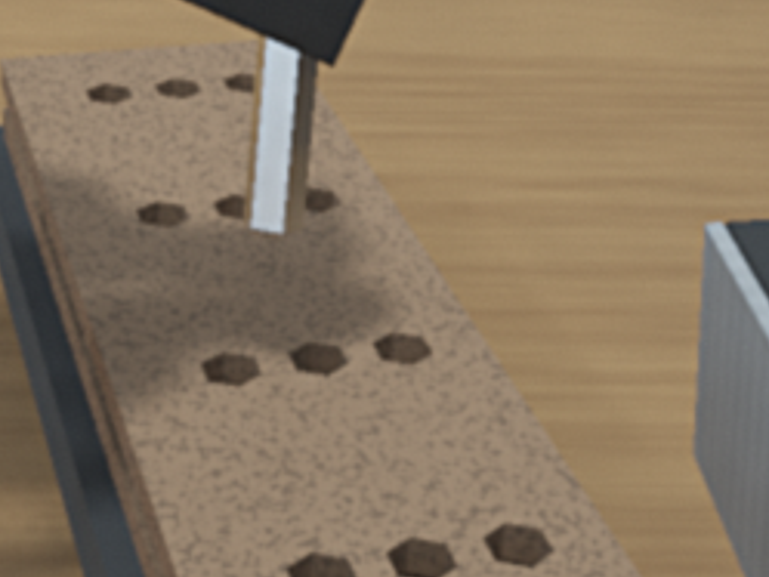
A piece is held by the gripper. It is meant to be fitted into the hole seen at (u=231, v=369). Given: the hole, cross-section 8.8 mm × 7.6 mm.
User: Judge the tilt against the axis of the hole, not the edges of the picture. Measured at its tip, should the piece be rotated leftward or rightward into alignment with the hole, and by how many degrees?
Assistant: Rightward, 3°
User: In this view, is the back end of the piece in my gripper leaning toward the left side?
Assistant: No
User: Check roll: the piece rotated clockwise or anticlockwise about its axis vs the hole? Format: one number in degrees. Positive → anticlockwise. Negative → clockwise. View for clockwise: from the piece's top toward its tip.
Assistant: 0
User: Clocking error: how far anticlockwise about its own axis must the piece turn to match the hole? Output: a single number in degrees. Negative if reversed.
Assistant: 0
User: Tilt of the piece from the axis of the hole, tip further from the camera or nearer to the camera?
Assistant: nearer
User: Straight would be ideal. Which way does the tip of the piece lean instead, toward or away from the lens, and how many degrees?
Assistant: Toward the lens, 14°
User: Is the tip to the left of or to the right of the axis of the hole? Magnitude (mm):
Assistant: right, 5 mm
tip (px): (273, 227)
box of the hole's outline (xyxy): [200, 352, 261, 386]
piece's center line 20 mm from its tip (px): (286, 75)
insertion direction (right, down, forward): [-0.05, 0.85, 0.53]
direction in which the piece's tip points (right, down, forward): [-0.09, 0.95, 0.30]
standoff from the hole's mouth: 21 mm
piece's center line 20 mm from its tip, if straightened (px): (278, 87)
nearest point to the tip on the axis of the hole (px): (234, 232)
